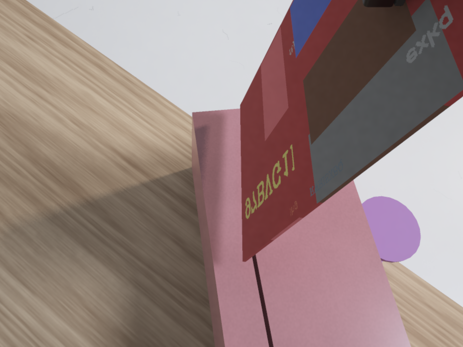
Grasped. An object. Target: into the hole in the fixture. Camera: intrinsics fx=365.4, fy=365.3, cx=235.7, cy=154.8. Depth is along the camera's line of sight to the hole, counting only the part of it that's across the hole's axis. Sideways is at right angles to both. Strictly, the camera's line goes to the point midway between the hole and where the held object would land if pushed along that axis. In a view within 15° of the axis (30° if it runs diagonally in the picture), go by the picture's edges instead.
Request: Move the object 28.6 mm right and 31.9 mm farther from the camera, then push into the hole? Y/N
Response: No. That move goes the wrong way. Tilt the object's back end 8.0 deg left and 7.2 deg closer to the camera, pivoting on its tip. Roll it 9.8 deg counterclockwise, as seen from its back end. Shift the object 28.6 mm right and 31.9 mm closer to the camera. Then slide it straight in.
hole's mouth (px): (267, 324)
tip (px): (242, 174)
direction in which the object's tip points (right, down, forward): [-0.29, 0.48, 0.83]
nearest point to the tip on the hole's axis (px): (272, 322)
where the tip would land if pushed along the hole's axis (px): (239, 183)
